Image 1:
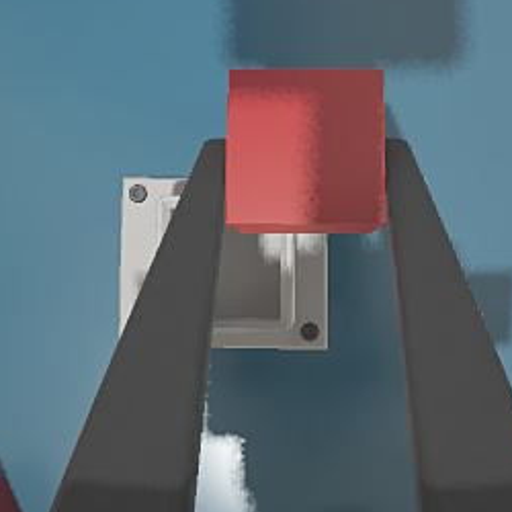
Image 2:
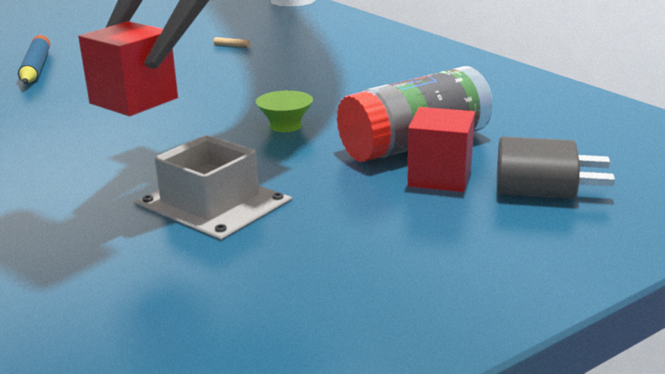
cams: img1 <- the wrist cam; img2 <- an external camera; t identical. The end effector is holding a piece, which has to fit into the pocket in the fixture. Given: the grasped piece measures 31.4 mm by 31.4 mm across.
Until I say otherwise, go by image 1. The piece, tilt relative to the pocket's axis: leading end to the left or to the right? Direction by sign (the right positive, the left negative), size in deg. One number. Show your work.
Leading end at (306, 168)
30 mm back along its center line: (305, 149)
If it were straight, that would be at (305, 149)
The difference has a component of 0.0 px to the left
At about 4.91 px/mm, that's 0.0 / 4.91 = 0.0 mm
Its back end leans asin(0.0 / 30) = 0° that way
Final answer: 0

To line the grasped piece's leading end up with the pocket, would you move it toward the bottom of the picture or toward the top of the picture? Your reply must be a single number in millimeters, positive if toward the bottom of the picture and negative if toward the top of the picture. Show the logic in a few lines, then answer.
Leading end at (306, 168), pocket at (223, 264)
Gap along the axis ≈ 31.8 mm
Pushed straight in, it lands at (306, 183)
Its miss has a component of 81.4 px toward the top of the picture
Scale that way ≈ 3.51 px/mm
Offset = 81.4 / 3.51 = 23.2 mm
Final answer: 23.2
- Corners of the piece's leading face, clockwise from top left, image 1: (242, 105), (369, 105), (371, 232), (240, 232)
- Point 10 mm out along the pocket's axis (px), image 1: (219, 264)
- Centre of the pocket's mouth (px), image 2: (205, 154)
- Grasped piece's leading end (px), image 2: (134, 101)
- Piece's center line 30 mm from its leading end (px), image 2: (126, 43)
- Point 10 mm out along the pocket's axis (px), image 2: (203, 136)
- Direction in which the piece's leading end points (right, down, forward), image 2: [0.02, 0.89, 0.45]
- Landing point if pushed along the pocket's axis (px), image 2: (142, 158)

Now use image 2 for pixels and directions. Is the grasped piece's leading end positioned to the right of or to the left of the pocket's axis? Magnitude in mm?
Left, 32.7 mm
